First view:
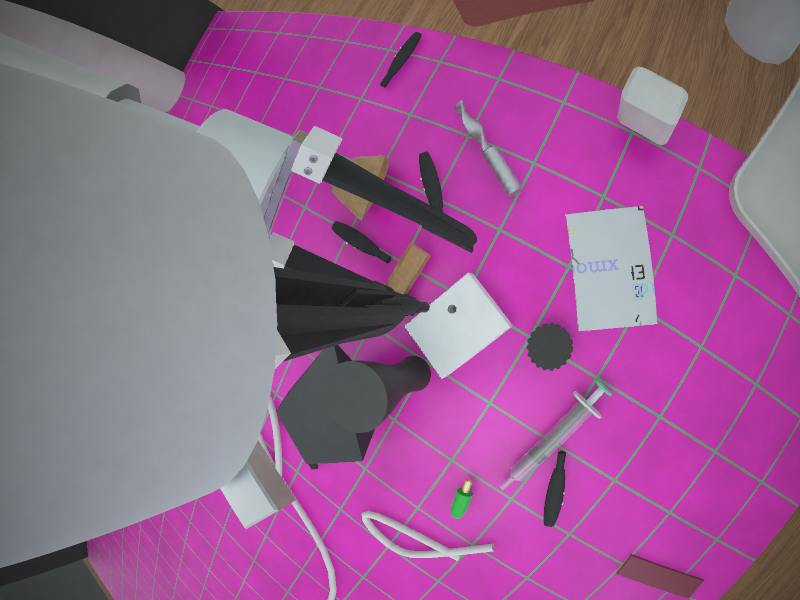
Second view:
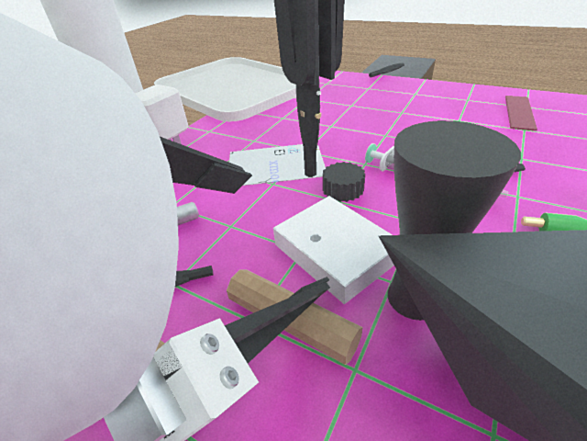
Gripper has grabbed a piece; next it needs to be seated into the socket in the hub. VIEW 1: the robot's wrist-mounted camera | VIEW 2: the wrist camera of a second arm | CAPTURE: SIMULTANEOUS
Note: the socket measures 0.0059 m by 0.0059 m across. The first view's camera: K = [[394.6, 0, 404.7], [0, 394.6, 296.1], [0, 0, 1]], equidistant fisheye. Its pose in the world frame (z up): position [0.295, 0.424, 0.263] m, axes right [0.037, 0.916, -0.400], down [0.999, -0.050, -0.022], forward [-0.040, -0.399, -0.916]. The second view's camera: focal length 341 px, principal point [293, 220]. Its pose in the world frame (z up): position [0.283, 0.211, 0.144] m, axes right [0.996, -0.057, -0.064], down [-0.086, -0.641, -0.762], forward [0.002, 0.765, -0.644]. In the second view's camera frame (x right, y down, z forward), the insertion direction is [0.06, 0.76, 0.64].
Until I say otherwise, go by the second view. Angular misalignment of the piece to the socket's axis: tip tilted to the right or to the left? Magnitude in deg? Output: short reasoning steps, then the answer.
Tip at [310, 173]
30 mm back along its center line: [308, 111]
If it were straight, that would be at [308, 111]
The difference has a component of 0.0 px to the left
At about 2.44 px/mm, that's 0.0 / 2.44 = 0.0 mm
Its rear end leans asin(0.0 / 30) = 0° that way
So: 0°
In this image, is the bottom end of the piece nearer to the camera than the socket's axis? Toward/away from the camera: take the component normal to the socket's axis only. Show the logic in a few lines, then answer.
The second view: tip at [310, 173], socket at [315, 237]
The first view: tip at [425, 307], socket at [451, 309]
Let g be the gap along the axis, d the offset away from the second view's camera, and s the offset to the right in the second view
s ≈ -1.3 mm
In the second view it looks 29.8 mm out along the axis: 0.73 g + 0.68 d = 29.8
In the first view it looks 14.8 mm out along the axis: 0.29 g - 0.96 d + 0.06 s = 14.8
Solving: g = 43.1 mm, d = -2.5 mm
So: Yes
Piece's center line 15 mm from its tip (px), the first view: [415, 307]
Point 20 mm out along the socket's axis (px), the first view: [442, 309]
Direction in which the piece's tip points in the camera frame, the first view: [0.40, 0.02, 0.92]
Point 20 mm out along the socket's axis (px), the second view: [314, 209]
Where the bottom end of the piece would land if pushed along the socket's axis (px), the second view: [313, 241]
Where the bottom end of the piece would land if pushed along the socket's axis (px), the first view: [448, 306]
